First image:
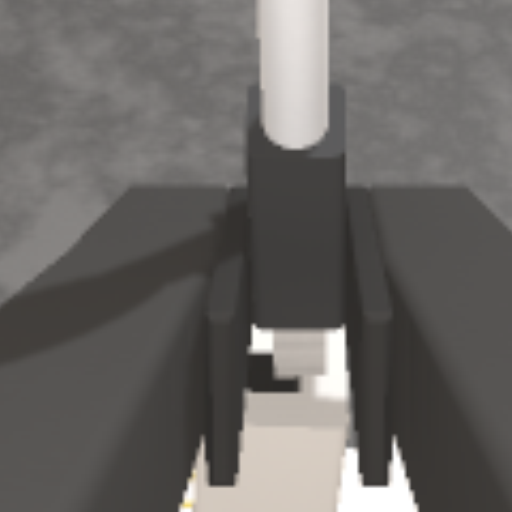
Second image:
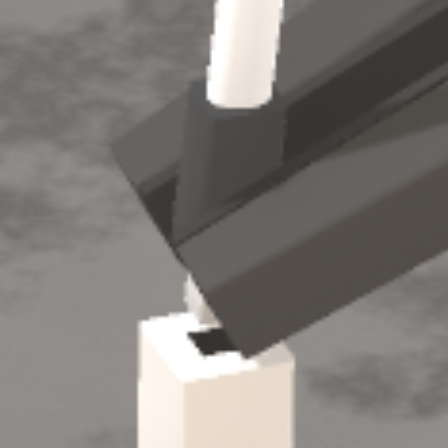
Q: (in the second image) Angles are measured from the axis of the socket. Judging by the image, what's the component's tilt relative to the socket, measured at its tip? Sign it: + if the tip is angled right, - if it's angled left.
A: -5.2°
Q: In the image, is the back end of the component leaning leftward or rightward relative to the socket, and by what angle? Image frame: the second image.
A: Rightward, 5.2°
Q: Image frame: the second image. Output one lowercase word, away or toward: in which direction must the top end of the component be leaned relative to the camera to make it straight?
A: away
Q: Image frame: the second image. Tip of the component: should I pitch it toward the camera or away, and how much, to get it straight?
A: Toward, 3.3°
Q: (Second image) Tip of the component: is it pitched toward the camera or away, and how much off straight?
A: Away, 3.3°
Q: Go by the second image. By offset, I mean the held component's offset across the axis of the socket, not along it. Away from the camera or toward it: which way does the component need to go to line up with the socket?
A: toward
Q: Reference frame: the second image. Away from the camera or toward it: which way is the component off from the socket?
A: away
